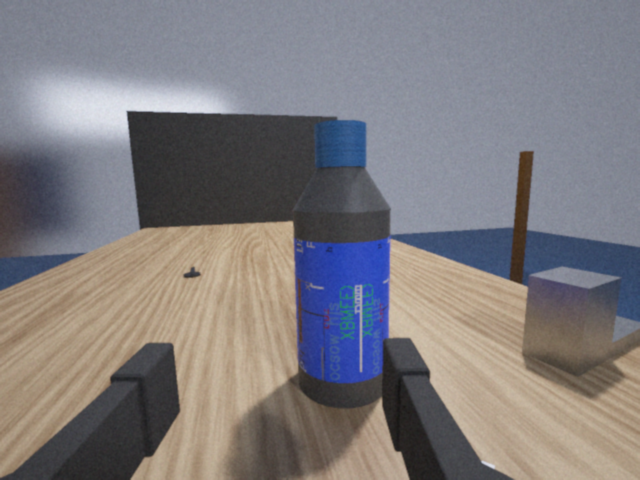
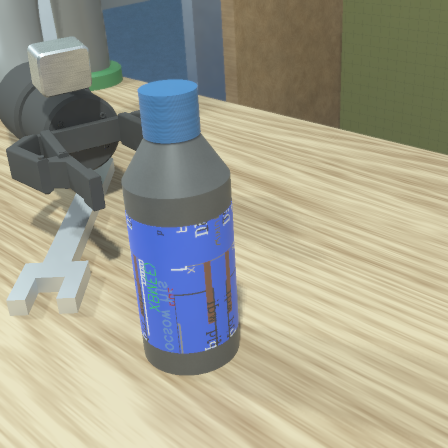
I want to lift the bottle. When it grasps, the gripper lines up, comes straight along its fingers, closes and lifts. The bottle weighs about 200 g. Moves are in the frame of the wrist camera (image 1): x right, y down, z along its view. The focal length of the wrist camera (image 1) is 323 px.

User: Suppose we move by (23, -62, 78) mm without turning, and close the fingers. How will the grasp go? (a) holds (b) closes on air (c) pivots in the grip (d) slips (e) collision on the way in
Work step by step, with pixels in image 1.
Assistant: Open fingertips: (285, 199) and (397, 196)
Their height above the table: 110 mm
Way in: clear.
The fingers overlap it by 20 mm from their tips.
Width at the pads: 51 mm
Once gripped, the pads press on it about 15° from head-on.
Weight: about 200 g
Center of mass: (341, 280)
The pads can hold that.
Answer: a

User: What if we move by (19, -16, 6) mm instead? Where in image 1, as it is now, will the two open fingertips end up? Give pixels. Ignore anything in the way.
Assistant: (247, 319) and (439, 315)

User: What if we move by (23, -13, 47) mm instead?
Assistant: (277, 302) and (414, 300)
